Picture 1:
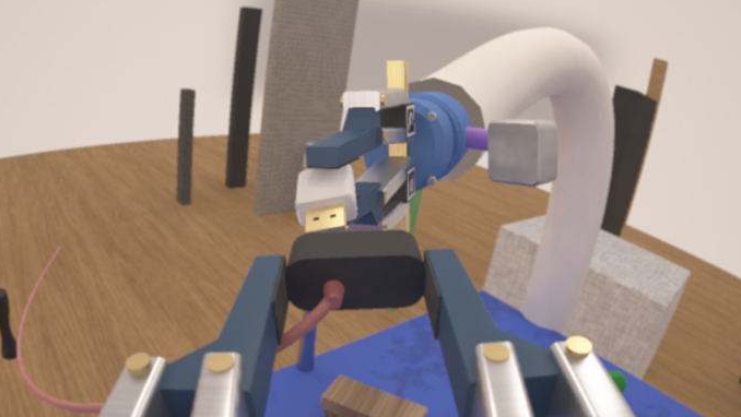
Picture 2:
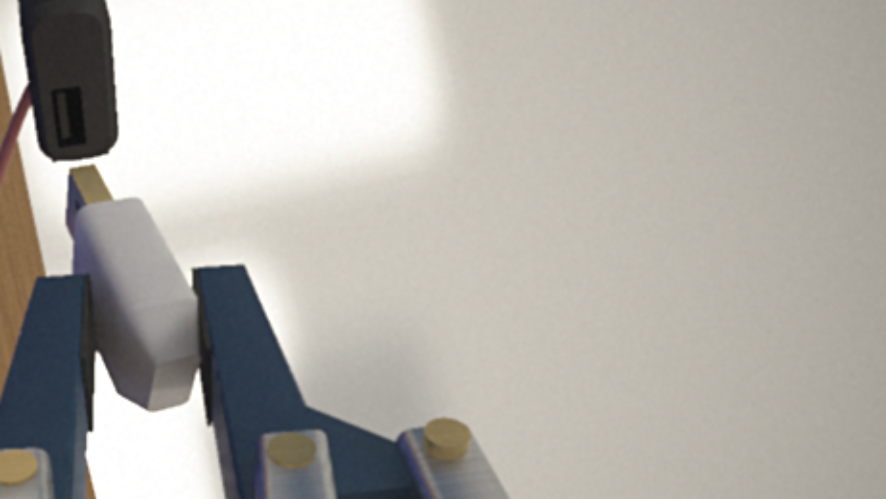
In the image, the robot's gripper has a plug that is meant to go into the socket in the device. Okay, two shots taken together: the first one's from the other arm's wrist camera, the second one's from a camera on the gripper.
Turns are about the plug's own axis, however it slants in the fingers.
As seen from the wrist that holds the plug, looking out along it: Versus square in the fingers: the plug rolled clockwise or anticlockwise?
clockwise
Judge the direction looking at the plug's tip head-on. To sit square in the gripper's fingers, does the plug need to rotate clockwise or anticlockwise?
clockwise
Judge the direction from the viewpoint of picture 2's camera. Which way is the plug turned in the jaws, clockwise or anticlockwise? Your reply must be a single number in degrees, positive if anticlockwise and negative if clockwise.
-9
